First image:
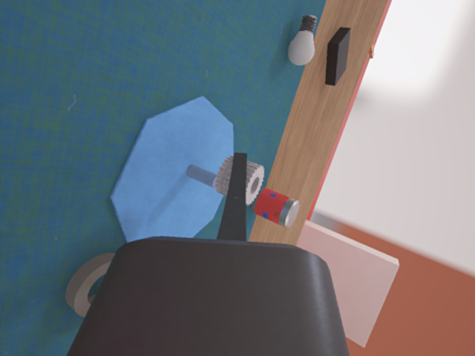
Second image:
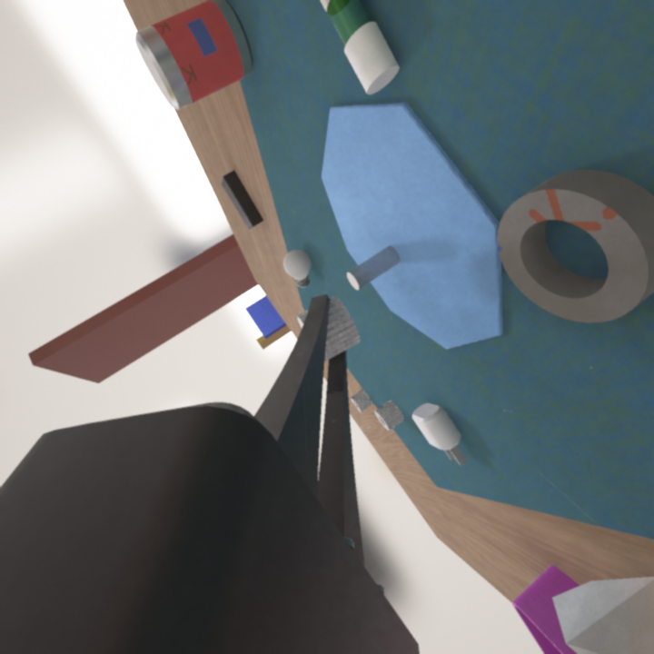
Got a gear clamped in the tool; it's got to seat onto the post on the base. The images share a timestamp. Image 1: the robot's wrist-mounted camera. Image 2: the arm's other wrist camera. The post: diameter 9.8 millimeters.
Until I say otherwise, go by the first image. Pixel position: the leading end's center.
[226, 174]

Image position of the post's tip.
[217, 181]

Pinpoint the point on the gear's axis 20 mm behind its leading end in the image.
[254, 185]

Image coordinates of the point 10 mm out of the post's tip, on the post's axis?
[228, 186]

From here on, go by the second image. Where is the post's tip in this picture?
[352, 281]

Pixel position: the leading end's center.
[346, 319]

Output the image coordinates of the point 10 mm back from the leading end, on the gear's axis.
[328, 329]

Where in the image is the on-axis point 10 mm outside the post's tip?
[335, 292]

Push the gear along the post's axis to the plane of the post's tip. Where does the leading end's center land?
[365, 306]

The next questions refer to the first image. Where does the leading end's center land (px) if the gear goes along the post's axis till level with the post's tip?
[211, 168]

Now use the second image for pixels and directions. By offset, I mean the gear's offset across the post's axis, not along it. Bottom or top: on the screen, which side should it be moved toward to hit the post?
top

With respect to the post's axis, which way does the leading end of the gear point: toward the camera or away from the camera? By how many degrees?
Toward, 2 degrees

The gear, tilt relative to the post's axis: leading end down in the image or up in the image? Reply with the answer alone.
Down

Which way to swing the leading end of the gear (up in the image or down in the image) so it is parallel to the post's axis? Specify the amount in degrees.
Up, 6 degrees

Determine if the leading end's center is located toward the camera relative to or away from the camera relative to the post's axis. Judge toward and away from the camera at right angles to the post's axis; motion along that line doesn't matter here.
Away
